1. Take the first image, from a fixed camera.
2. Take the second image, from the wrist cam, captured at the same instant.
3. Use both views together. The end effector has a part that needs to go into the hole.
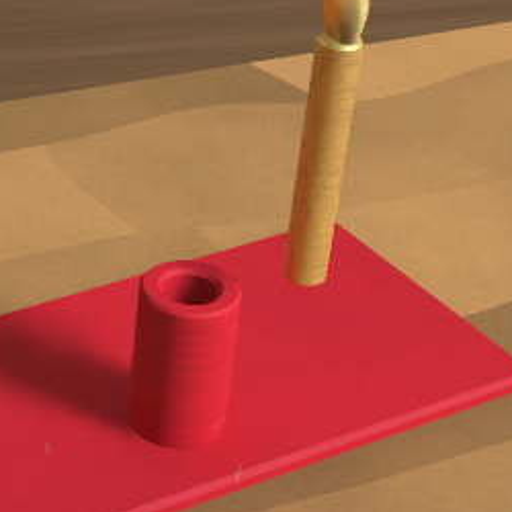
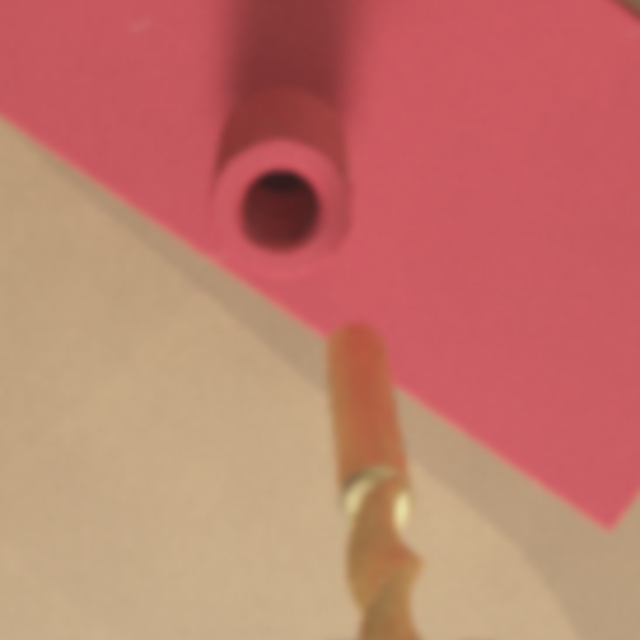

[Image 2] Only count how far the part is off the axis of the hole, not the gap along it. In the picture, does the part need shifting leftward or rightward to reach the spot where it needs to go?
It needs shifting leftward.
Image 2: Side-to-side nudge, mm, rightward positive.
-5.7 mm
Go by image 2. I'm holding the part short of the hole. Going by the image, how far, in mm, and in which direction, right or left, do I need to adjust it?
5.7 mm, left
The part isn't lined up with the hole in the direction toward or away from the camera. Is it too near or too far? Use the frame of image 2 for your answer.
Too far
